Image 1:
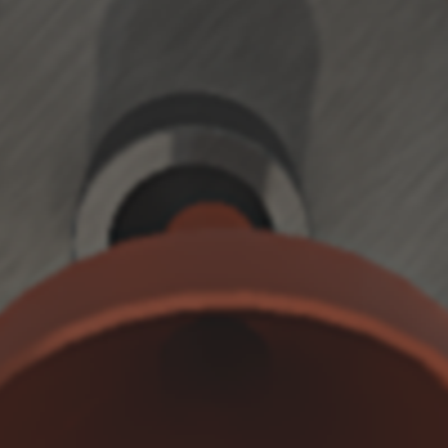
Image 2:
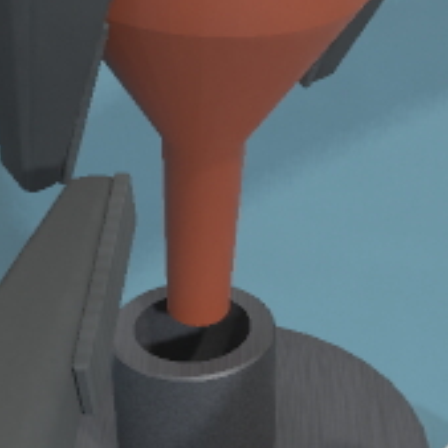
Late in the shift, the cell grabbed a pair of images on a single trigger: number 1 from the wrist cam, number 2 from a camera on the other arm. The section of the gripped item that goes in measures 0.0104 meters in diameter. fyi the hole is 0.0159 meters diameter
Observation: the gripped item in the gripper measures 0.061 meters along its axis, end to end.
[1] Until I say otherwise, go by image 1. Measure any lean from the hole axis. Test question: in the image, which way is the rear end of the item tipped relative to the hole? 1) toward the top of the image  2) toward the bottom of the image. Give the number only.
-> 2
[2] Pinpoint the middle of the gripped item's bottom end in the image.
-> x=210, y=246
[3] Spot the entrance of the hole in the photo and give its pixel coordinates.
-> x=192, y=247
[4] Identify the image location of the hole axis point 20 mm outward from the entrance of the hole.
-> x=193, y=309
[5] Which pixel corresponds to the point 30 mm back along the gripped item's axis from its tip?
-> x=215, y=383
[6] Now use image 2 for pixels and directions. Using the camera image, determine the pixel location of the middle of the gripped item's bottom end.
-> x=198, y=306
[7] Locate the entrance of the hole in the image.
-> x=192, y=326
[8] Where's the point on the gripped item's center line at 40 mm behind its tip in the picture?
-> x=207, y=44
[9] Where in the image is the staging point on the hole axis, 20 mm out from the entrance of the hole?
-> x=187, y=200
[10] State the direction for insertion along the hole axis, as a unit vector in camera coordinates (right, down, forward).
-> [-0.03, 0.87, 0.50]
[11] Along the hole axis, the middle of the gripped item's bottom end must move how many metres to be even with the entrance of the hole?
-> 0.002 m
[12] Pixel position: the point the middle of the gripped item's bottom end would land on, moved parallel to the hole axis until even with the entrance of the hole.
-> x=198, y=319
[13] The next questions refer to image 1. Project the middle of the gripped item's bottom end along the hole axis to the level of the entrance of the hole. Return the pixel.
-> x=209, y=240
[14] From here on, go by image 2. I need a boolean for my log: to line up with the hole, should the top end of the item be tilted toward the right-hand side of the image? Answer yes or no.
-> no
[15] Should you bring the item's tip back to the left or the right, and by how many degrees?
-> The right, 3°
